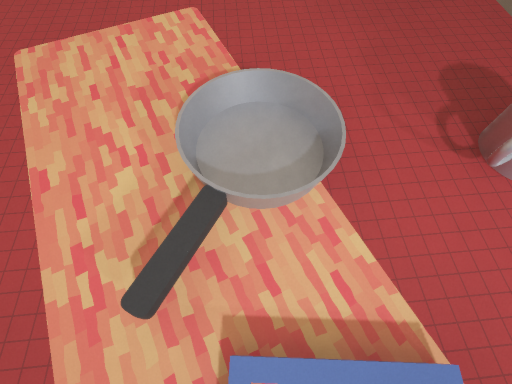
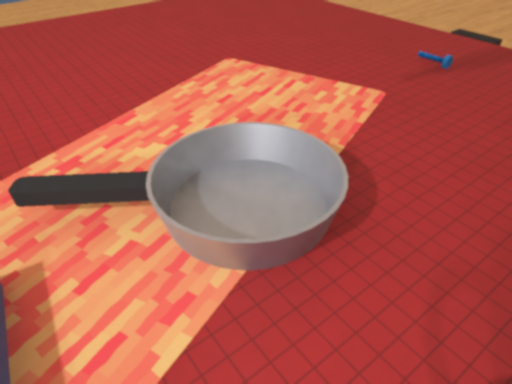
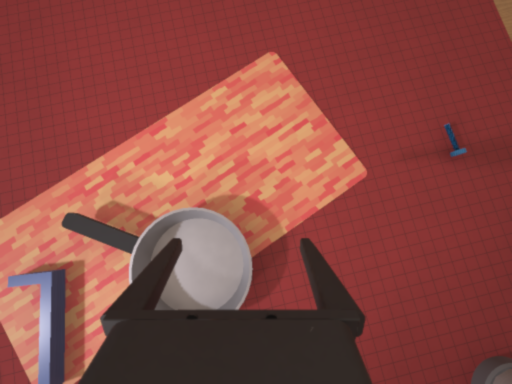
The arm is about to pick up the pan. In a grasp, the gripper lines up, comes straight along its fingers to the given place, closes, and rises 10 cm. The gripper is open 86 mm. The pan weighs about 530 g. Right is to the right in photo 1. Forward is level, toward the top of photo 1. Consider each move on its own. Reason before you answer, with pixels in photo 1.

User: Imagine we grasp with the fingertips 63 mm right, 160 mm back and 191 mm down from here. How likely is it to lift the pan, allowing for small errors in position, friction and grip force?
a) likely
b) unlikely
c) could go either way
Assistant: Open fingertips: (293, 266) and (299, 182)
Their height above the table: -3 mm
Way in: a finger hits the pan at (339, 157).
Answer: b

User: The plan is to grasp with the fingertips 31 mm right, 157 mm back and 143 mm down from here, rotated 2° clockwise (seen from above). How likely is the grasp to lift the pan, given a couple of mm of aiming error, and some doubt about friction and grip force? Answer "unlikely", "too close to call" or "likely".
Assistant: Open fingertips: (254, 244) and (272, 150)
Their height above the table: 45 mm
Way in: clear.
Between the pads: nothing. They close 4 mm short of it.
Answer: unlikely
